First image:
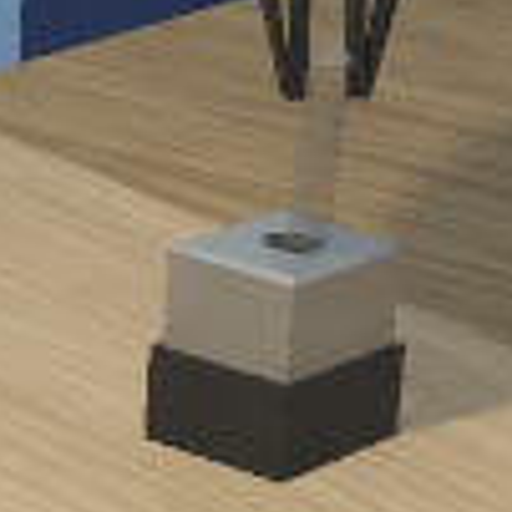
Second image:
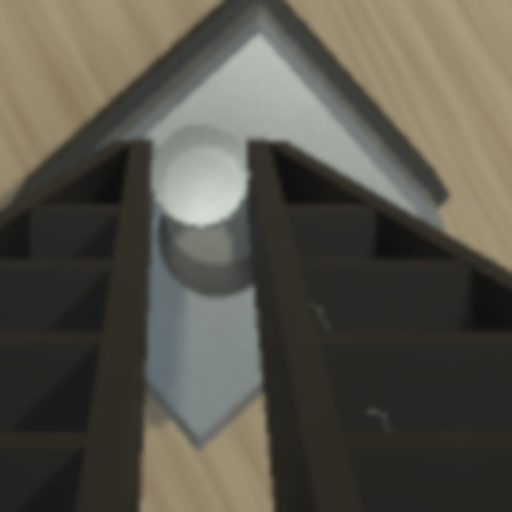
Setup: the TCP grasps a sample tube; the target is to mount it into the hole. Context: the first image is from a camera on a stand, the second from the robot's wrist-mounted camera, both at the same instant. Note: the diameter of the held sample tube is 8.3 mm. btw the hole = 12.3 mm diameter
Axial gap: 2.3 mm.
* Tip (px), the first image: (305, 239)
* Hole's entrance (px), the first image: (292, 242)
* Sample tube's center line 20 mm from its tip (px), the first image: (318, 140)
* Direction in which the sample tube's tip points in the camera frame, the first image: [-0.11, 0.78, 0.62]
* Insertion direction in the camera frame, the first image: [-0.08, 0.89, 0.46]
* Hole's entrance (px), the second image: (217, 236)
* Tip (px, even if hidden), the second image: (204, 189)
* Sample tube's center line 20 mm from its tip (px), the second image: (201, 181)
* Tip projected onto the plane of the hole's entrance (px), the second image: (205, 185)
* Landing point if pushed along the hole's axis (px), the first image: (304, 251)
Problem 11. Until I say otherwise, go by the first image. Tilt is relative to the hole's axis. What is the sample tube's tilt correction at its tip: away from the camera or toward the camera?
The tip needs 11.2° toward the camera.
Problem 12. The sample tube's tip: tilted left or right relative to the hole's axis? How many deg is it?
2.6° left
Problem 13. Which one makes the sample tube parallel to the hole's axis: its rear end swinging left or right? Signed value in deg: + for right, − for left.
-2.6
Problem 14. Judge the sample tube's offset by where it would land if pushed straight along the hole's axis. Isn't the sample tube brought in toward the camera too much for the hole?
Yes
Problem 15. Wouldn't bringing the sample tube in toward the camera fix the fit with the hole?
No
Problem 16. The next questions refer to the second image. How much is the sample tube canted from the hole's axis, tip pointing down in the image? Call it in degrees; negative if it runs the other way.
11.5
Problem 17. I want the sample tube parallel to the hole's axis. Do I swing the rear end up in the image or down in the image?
Down
